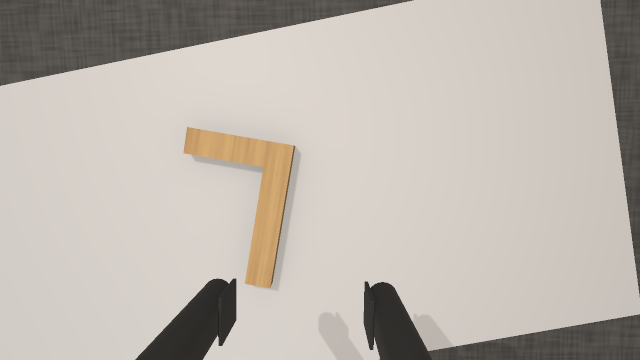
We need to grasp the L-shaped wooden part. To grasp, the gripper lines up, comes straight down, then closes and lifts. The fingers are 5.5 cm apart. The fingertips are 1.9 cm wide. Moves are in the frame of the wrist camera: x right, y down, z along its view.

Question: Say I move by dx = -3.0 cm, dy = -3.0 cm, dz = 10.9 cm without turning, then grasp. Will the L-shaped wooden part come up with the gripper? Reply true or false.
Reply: true

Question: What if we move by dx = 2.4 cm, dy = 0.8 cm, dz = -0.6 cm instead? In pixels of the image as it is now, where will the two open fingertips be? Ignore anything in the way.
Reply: (290, 322) and (423, 325)

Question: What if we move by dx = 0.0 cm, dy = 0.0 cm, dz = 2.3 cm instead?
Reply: (248, 282) and (357, 285)

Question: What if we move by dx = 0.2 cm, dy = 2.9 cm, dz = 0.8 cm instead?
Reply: (246, 356) and (366, 359)

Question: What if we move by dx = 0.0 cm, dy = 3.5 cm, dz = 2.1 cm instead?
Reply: (247, 353) and (358, 356)
